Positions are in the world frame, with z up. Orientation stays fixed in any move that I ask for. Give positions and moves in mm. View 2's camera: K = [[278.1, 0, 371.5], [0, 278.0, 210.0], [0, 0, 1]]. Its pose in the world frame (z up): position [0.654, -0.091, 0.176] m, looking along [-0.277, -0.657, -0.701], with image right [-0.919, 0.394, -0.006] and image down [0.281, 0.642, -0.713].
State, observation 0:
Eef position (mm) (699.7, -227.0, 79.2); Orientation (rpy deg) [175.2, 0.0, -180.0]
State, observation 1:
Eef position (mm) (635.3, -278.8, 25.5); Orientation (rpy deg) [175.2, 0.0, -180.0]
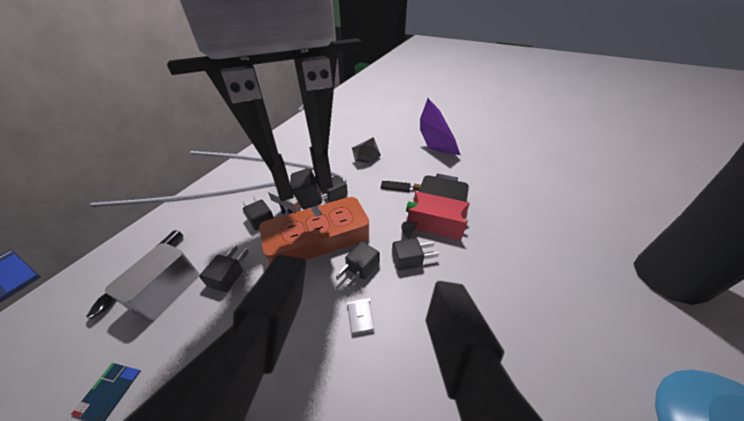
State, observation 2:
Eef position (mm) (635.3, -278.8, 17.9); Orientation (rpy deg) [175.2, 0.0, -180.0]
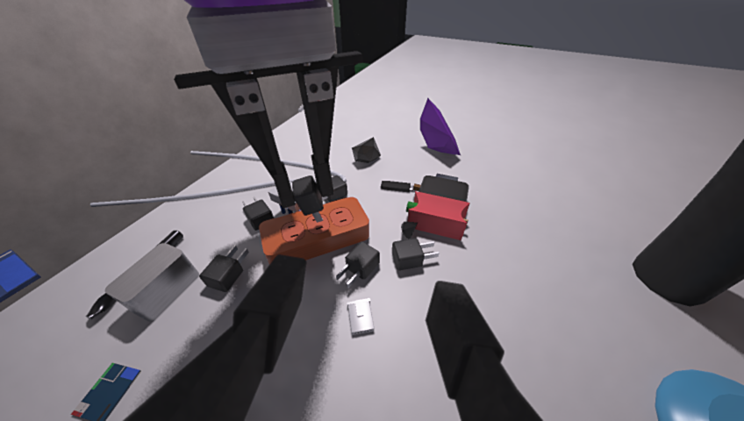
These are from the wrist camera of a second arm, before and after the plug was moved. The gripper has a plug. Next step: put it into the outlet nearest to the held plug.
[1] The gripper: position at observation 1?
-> (635.3, -278.8, 25.5)
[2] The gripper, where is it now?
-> (635.3, -278.8, 17.9)
